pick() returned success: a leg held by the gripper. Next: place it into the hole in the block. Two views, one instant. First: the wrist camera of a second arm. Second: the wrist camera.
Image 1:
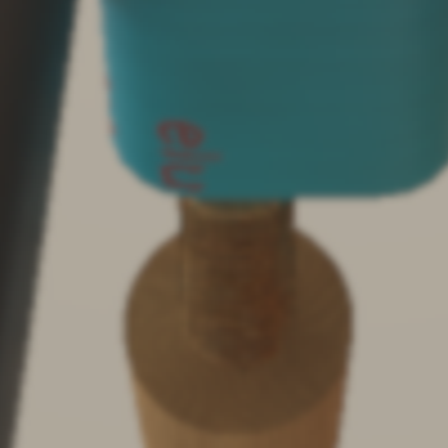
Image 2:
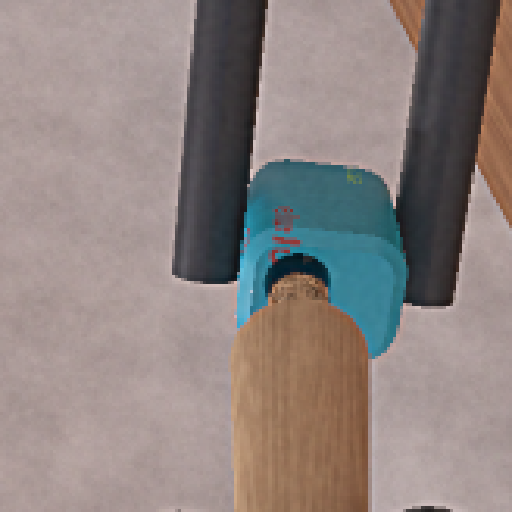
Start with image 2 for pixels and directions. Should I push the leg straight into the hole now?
Yes. It's lined up and straight, so slide it straight in.
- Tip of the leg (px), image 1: [235, 163]
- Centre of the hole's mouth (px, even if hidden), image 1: [233, 111]
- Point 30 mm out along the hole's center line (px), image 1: [238, 326]
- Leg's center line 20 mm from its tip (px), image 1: [238, 304]
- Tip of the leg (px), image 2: [298, 299]
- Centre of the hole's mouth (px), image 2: [297, 284]
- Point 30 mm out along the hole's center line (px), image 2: [299, 366]
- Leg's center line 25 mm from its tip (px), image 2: [300, 370]
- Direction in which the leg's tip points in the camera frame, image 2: [-0.01, -0.44, 0.90]
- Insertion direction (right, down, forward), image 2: [-0.01, -0.44, 0.90]
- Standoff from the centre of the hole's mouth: 6.5 mm
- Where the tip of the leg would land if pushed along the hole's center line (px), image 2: [298, 283]
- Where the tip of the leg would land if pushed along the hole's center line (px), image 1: [234, 113]
